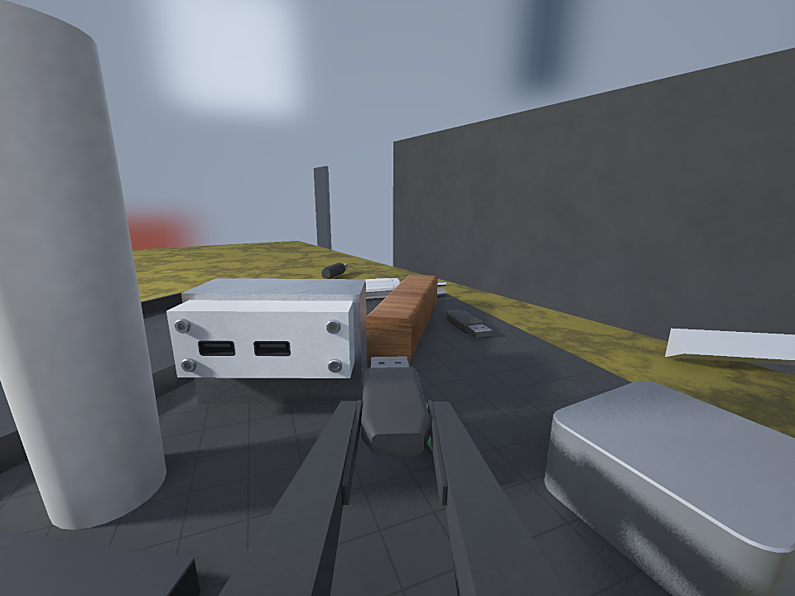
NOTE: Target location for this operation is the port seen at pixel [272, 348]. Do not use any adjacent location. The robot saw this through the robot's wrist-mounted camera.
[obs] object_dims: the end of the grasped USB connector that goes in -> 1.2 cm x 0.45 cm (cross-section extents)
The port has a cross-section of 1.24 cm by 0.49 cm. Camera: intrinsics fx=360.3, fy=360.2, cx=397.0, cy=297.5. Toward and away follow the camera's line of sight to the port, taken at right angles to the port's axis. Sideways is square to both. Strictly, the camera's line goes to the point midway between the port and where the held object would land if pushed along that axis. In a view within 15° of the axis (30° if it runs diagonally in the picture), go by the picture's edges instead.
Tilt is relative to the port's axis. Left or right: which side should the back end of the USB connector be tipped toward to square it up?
Left

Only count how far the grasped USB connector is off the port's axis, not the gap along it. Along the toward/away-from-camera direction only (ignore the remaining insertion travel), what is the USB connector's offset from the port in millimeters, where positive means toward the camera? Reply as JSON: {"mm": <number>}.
{"mm": 20}

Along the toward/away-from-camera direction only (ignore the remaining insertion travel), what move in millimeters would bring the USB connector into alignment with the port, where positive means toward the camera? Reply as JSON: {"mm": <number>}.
{"mm": -20}

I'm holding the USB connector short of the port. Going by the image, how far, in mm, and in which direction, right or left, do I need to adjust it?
39 mm, left

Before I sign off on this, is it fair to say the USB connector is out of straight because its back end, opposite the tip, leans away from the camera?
No
